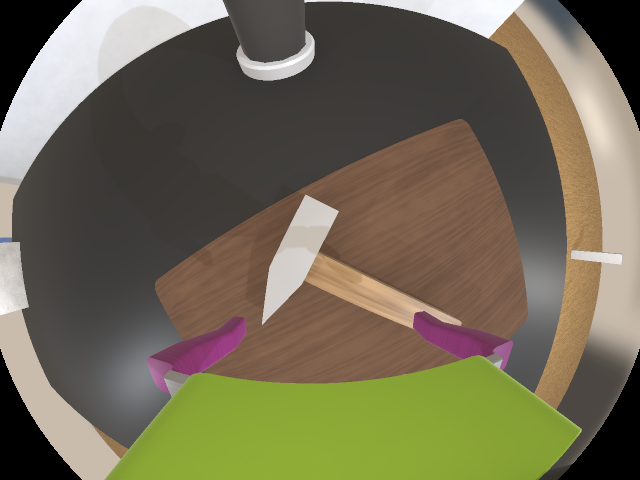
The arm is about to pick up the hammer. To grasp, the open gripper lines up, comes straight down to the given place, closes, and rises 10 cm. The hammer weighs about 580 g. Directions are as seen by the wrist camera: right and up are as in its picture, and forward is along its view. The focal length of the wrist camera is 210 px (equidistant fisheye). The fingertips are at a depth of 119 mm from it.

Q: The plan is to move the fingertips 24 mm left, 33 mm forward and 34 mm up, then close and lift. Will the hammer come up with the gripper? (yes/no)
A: no

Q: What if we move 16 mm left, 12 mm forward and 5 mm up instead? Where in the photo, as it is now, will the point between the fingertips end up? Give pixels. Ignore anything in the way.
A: (307, 314)

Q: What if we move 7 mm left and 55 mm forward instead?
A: (320, 302)

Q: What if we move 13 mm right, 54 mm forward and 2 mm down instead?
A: (343, 305)

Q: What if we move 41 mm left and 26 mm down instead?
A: (268, 361)
